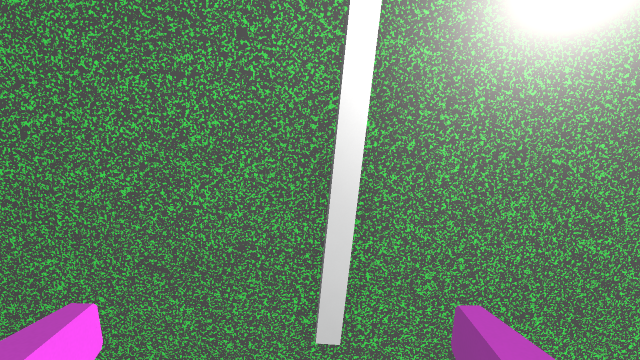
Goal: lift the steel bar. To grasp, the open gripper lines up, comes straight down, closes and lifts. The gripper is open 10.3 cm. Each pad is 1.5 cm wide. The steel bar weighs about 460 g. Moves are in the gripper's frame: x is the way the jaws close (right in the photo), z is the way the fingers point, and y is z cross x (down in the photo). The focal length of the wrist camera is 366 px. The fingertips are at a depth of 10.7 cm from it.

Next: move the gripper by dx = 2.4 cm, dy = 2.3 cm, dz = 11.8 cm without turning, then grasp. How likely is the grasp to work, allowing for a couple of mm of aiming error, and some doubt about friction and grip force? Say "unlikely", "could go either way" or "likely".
could go either way
